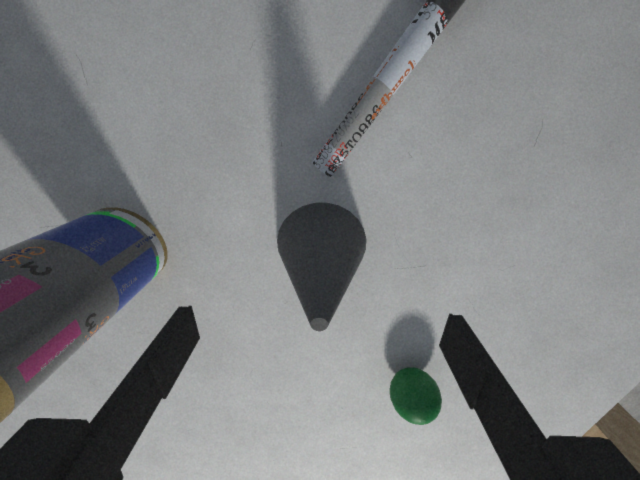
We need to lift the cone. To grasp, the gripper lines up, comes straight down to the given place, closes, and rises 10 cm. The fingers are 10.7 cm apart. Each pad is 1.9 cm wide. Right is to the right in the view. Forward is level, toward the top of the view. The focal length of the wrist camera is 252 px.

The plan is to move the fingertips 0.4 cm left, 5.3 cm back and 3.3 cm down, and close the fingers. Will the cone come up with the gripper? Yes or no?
No

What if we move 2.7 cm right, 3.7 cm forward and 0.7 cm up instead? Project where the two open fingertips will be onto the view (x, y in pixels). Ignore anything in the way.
(242, 258) and (557, 267)

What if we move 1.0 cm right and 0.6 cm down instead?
(224, 312) and (459, 319)

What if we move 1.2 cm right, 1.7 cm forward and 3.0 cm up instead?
(178, 353) and (537, 364)

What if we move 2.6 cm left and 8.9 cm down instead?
(216, 234) and (358, 238)

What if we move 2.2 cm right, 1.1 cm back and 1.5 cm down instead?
(257, 318) and (469, 324)

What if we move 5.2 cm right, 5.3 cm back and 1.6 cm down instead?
(317, 371) and (502, 377)

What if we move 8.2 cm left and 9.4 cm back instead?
(96, 436) and (272, 443)

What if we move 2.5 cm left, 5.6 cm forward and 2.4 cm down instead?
(135, 180) and (388, 187)
